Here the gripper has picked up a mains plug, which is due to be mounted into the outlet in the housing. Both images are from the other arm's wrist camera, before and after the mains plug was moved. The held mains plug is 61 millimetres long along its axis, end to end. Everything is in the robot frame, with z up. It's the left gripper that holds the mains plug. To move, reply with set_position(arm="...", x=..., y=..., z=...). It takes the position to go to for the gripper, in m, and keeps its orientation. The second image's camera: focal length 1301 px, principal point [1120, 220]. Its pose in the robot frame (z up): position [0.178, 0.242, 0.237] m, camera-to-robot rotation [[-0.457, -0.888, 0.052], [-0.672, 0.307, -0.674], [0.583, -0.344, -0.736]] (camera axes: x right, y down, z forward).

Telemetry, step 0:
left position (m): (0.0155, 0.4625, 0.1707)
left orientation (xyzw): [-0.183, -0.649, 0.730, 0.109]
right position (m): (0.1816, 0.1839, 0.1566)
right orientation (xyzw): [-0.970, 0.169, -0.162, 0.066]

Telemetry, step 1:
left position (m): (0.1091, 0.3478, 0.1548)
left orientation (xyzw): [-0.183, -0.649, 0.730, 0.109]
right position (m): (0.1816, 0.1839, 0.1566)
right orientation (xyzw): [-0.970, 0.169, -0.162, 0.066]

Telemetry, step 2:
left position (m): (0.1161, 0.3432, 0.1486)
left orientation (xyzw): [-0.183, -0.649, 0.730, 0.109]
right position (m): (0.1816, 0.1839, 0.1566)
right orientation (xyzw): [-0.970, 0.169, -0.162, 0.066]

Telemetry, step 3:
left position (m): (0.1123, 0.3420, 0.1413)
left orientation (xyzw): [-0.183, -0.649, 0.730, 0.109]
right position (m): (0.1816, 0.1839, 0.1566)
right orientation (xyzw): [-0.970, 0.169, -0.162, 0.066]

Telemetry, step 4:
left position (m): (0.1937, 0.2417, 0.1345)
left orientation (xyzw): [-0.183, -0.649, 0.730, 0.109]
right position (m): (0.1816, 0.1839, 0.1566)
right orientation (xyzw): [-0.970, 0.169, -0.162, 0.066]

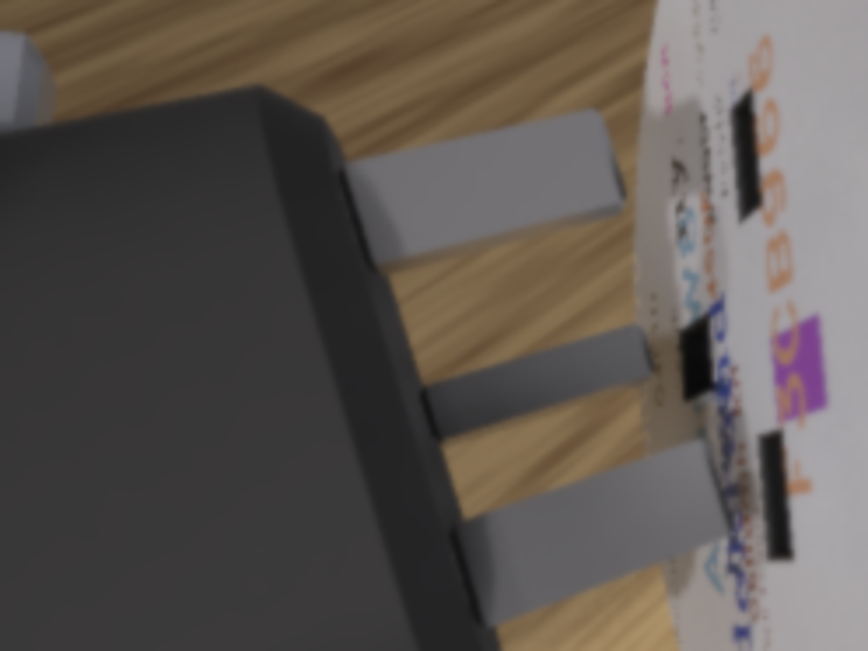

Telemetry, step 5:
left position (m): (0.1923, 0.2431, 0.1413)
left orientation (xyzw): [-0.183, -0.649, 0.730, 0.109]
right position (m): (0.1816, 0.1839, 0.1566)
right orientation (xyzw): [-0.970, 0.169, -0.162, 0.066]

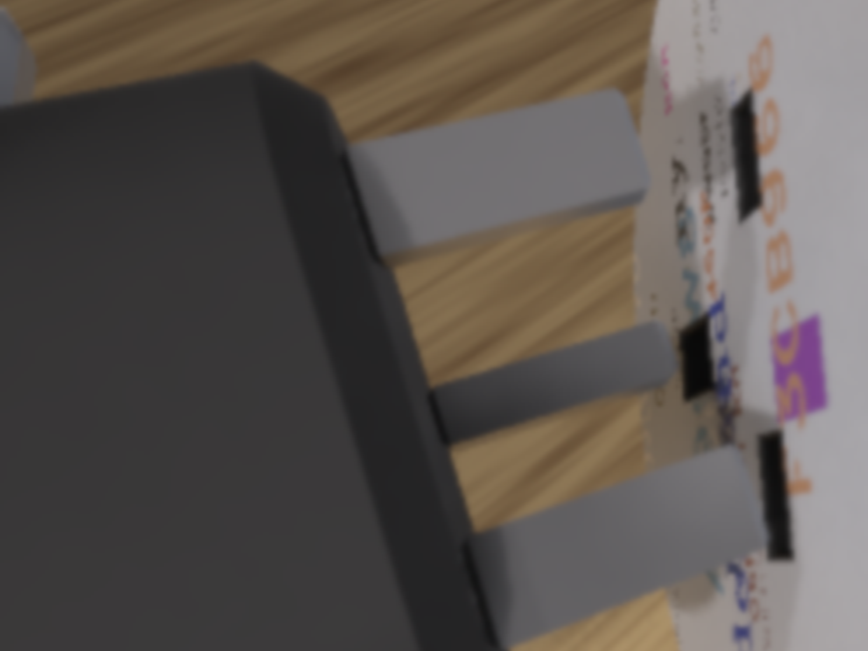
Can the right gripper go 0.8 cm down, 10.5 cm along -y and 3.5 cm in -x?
set_position(arm="right", x=0.1466, y=0.0789, z=0.1486)
